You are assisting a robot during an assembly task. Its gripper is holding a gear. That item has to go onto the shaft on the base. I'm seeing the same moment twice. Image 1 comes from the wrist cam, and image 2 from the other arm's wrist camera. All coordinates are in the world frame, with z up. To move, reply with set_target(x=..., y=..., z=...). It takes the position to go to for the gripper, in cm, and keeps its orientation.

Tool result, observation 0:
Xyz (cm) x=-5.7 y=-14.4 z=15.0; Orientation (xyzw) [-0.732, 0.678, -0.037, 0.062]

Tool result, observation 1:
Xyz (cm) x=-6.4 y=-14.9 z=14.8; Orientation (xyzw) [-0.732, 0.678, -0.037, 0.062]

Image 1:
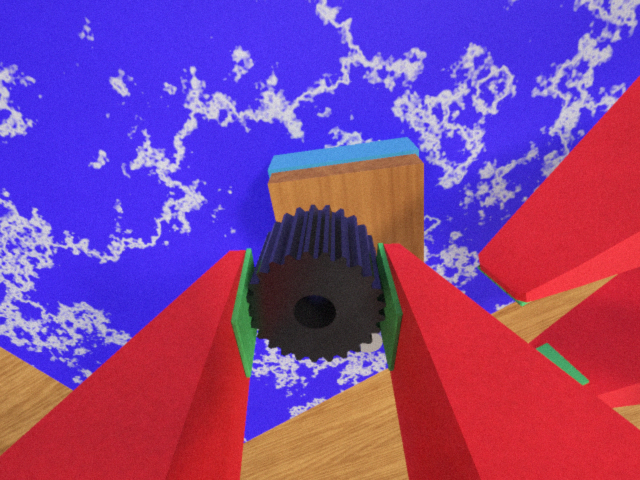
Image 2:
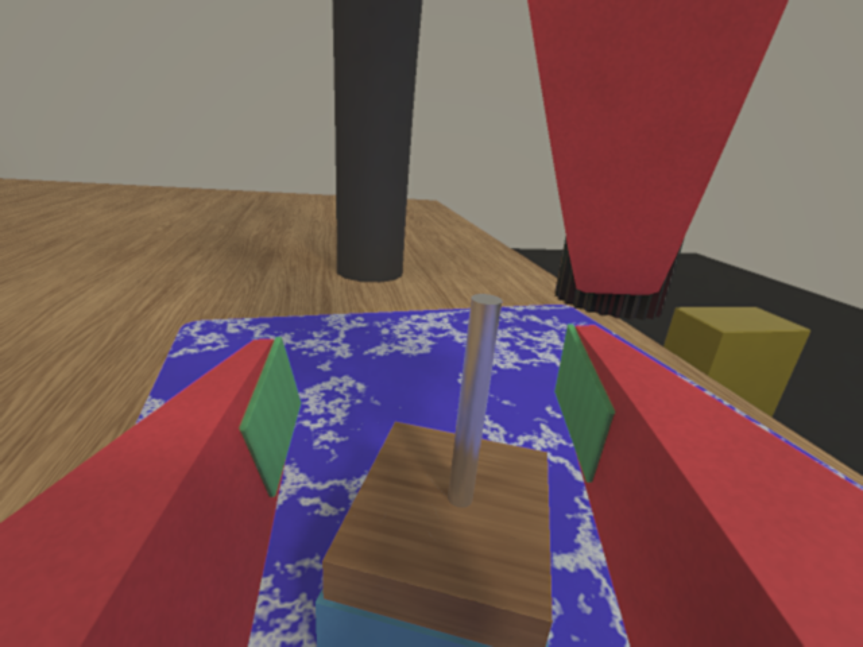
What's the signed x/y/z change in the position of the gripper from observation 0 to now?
x=-0.7 y=-0.5 z=-0.2
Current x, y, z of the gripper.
x=-6.4 y=-14.9 z=14.8
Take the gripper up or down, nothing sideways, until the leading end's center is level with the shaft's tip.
set_target(x=-6.4, y=-14.9, z=14.7)
